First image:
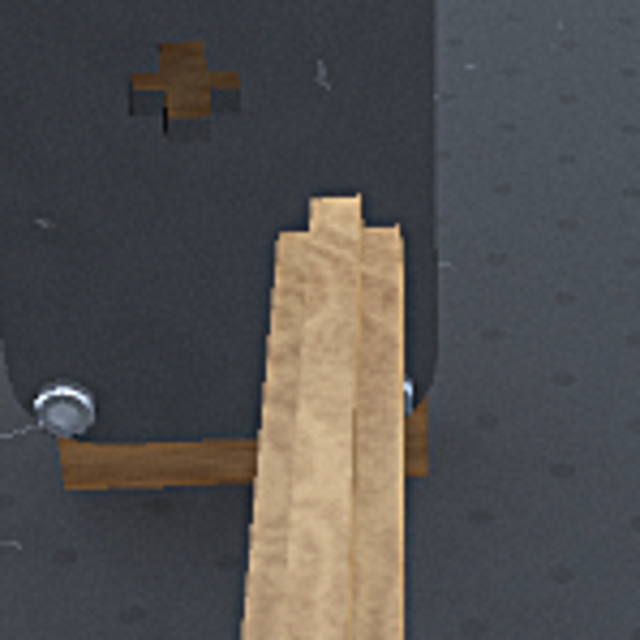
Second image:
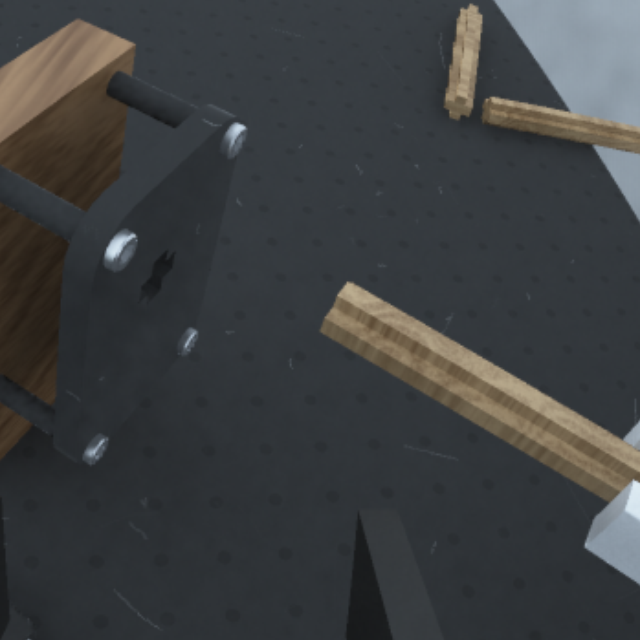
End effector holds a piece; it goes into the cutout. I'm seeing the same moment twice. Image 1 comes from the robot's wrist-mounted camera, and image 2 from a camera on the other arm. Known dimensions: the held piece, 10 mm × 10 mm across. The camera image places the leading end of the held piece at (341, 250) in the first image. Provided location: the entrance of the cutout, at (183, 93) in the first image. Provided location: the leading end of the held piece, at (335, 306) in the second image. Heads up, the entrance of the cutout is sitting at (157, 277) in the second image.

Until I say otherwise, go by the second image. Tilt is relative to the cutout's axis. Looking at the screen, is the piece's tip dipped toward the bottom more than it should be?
No
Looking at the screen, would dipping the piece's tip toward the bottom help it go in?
Yes
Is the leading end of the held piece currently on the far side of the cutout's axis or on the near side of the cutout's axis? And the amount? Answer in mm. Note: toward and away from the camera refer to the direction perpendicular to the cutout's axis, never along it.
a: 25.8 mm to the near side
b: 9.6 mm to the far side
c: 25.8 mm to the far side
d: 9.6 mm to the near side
b
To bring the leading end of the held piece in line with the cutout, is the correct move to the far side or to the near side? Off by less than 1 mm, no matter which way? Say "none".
Near side
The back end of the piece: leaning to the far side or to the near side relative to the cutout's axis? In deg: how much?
1.8° to the near side
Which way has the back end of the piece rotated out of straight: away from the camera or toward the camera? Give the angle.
Toward the camera, 1.8°
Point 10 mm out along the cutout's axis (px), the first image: (179, 146)
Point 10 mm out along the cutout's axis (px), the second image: (207, 305)
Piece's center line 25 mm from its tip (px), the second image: (460, 379)
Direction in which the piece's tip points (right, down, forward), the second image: [-0.81, -0.48, 0.33]
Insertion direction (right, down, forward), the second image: [-0.84, -0.46, 0.30]
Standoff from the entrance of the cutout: 27.8 mm
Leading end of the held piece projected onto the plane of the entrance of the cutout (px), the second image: (199, 233)
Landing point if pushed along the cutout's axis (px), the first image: (334, 92)
